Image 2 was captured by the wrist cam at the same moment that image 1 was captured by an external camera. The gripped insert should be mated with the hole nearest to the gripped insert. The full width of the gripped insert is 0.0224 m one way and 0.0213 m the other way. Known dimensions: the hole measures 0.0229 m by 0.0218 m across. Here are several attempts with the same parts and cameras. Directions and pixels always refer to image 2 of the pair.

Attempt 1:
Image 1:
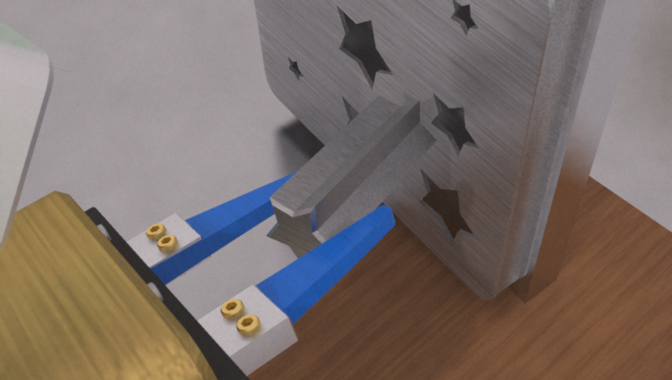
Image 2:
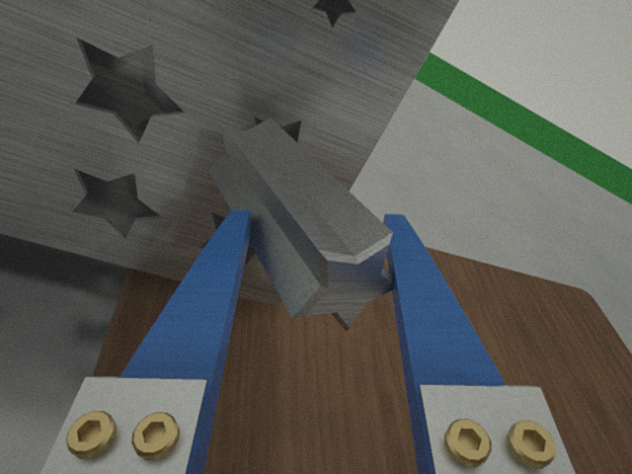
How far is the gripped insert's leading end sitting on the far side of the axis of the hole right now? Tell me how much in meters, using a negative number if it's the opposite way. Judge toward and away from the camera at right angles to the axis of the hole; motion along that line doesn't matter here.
-0.0032
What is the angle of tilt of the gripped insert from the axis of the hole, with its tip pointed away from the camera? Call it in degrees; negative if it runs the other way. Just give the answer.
14
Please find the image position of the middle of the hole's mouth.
(277, 147)
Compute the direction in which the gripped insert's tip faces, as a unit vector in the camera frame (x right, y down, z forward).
[-0.43, -0.54, 0.73]
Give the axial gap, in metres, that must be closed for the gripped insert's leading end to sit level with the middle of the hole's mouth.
0.0124 m

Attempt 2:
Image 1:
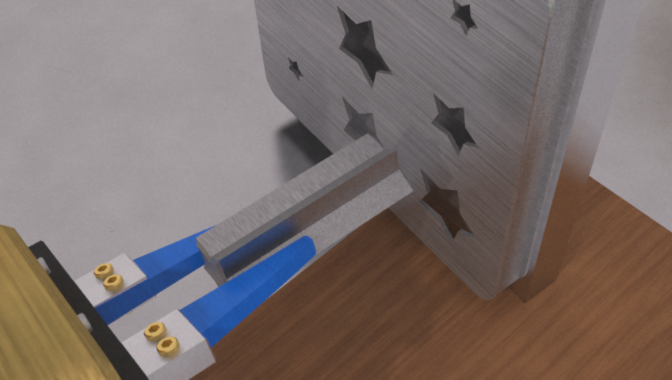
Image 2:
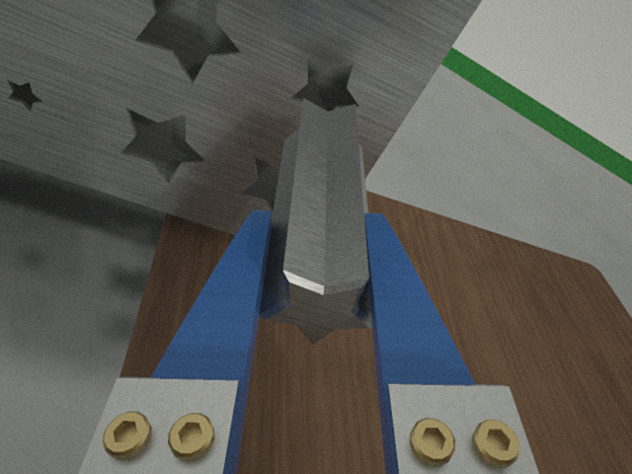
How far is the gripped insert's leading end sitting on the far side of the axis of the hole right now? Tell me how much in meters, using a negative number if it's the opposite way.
0.0000
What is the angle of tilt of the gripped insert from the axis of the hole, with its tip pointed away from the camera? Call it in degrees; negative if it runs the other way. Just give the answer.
0
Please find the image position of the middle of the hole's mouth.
(326, 91)
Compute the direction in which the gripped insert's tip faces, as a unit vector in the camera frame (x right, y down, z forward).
[0.03, -0.70, 0.71]
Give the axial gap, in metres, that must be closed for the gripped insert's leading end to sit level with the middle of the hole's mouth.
0.0250 m

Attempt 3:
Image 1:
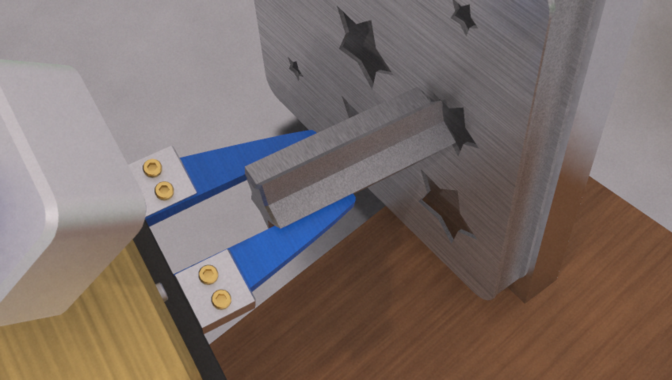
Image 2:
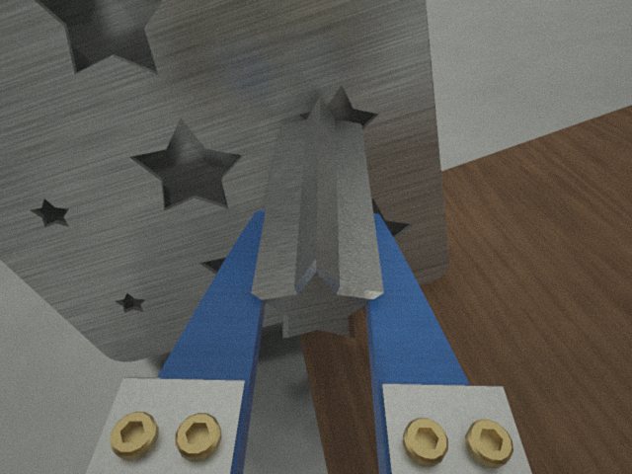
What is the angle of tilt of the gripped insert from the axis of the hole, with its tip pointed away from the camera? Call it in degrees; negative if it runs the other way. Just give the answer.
0
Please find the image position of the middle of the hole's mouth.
(338, 126)
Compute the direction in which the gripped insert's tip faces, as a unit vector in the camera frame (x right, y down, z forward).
[0.01, -0.68, 0.74]
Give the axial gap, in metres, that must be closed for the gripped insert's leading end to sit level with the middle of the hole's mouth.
0.0019 m

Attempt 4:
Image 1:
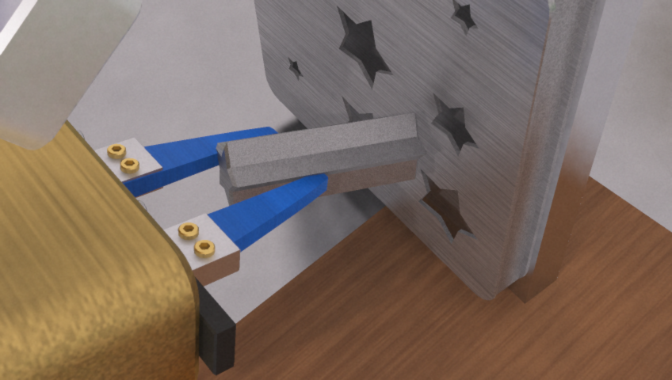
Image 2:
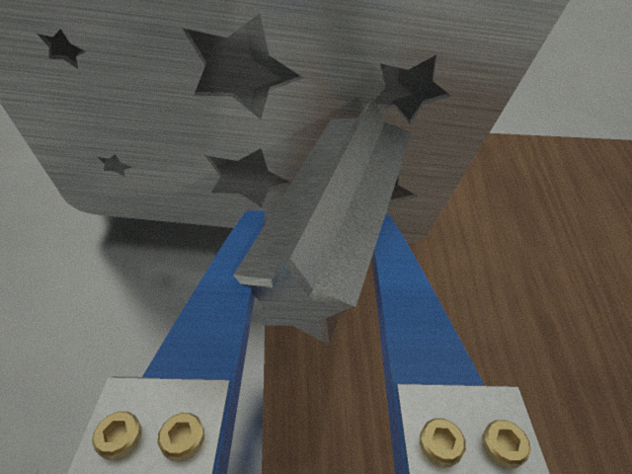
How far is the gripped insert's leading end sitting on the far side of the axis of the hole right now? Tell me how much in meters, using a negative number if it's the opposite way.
0.0066
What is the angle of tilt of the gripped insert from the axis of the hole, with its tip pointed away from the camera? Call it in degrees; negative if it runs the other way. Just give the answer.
16
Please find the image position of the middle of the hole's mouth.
(408, 90)
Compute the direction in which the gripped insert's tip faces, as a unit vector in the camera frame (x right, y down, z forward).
[0.31, -0.66, 0.69]
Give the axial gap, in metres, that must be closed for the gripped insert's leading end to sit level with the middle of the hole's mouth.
0.0085 m

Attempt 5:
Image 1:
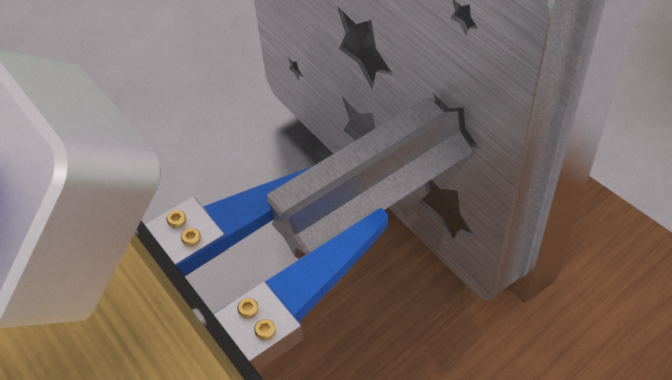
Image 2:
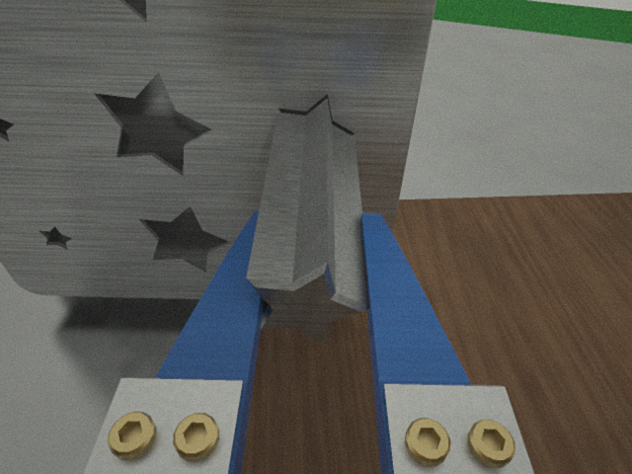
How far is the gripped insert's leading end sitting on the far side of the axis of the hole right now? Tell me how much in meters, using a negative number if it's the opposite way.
0.0000
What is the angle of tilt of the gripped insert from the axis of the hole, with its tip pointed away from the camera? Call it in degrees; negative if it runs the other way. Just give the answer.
0
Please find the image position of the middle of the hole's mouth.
(313, 132)
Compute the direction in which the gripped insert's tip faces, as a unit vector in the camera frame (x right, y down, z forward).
[0.01, -0.68, 0.74]
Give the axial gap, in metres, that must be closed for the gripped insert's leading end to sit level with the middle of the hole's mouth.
0.0013 m

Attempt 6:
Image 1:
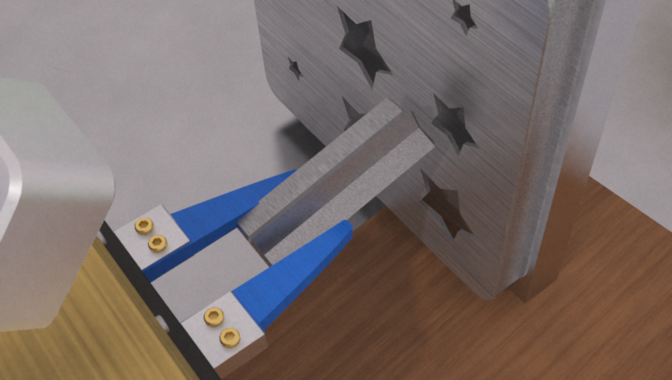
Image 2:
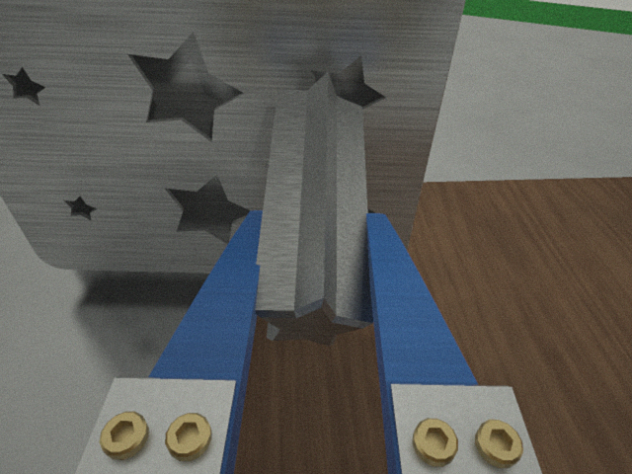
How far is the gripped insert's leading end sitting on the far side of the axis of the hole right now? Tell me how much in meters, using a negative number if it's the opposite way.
-0.0015
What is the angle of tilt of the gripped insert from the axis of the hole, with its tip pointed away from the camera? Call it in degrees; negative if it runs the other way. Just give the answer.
-14
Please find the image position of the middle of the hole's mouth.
(344, 96)
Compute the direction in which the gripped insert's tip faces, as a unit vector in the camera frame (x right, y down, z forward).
[0.02, -0.83, 0.55]
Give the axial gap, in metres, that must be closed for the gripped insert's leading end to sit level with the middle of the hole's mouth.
0.0096 m
